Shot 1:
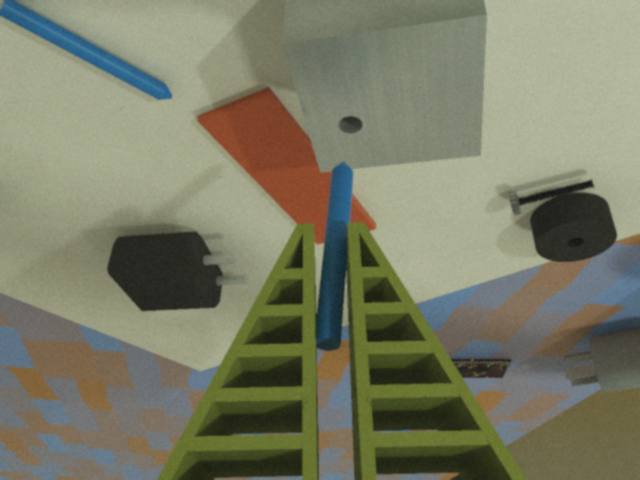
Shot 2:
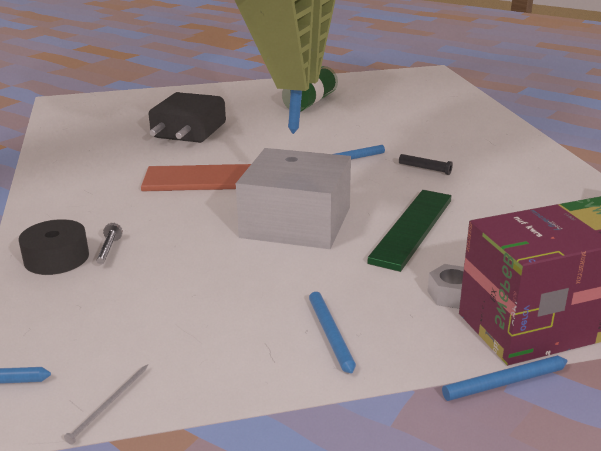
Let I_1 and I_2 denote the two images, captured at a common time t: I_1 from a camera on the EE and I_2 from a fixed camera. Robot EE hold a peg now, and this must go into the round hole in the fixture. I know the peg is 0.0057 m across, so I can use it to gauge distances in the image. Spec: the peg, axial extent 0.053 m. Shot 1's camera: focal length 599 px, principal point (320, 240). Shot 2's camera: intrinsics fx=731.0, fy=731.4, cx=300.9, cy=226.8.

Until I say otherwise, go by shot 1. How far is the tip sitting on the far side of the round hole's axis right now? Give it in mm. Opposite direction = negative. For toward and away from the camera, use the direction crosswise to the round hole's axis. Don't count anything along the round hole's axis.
-0.2

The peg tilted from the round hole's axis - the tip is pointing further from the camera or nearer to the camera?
further

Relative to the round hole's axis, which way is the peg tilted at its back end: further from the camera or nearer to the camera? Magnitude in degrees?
nearer, 4°

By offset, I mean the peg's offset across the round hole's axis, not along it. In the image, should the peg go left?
No

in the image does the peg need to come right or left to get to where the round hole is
right

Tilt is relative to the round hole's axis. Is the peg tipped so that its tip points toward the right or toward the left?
Its tip points toward the right.

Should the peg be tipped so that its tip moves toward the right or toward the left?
Its tip should move toward the left.
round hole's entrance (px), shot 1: (350, 124)
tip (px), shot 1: (343, 163)
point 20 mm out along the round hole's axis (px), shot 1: (350, 181)
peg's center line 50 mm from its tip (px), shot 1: (328, 331)
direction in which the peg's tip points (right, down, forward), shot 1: [0.09, -0.80, 0.60]
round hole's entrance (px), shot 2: (291, 159)
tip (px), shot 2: (293, 133)
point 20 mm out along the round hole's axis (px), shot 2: (291, 123)
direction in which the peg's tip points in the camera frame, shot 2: [-0.08, 0.89, 0.45]
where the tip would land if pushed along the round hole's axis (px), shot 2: (293, 158)
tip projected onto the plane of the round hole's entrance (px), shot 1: (343, 124)

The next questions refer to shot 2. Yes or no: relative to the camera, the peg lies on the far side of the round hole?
Yes

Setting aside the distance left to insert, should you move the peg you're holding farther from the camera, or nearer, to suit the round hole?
Nearer
